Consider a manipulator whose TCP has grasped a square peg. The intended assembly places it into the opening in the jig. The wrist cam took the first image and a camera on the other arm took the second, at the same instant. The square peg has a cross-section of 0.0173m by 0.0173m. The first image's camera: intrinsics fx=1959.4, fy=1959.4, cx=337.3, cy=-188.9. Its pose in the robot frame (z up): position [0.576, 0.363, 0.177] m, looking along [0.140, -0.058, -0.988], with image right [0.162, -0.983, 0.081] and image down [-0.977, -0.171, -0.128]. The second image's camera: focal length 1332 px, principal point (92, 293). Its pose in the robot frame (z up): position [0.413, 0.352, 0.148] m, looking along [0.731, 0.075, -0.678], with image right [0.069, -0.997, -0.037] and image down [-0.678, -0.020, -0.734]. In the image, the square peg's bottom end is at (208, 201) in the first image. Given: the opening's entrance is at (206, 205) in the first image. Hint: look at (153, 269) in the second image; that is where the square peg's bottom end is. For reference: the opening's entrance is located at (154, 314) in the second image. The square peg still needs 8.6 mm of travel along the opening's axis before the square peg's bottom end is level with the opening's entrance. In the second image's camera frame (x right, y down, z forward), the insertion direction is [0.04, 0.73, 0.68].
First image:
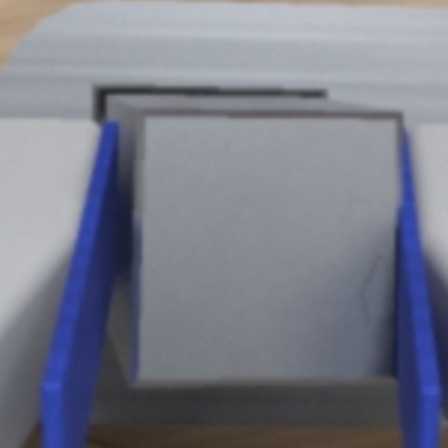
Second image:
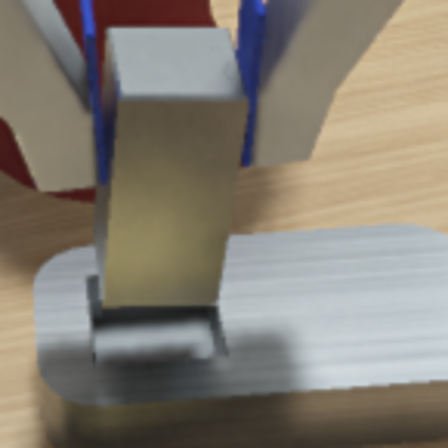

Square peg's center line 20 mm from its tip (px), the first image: (237, 223)
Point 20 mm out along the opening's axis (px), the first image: (210, 224)
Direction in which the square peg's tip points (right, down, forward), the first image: [-0.17, 0.12, 0.98]
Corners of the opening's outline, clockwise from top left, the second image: (87, 277), (208, 268), (225, 354), (96, 364)
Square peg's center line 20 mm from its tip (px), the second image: (164, 165)
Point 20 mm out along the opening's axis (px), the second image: (153, 216)
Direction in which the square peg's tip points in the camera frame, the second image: [-0.05, 0.73, 0.68]
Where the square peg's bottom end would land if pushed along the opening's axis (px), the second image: (153, 310)
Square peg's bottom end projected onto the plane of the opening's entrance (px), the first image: (207, 194)

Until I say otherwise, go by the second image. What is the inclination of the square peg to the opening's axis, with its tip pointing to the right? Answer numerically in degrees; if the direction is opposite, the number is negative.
-5

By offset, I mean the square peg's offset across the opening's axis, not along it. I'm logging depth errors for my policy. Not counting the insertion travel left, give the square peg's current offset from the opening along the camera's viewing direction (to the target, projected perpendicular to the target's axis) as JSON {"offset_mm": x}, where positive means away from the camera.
{"offset_mm": 0.9}

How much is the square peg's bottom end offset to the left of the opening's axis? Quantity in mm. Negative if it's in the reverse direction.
+0.1

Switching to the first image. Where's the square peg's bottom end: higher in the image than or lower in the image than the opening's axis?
Higher

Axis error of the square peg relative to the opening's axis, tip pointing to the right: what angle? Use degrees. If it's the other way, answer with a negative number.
-5

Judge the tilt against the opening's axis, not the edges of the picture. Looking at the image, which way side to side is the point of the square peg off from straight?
Left
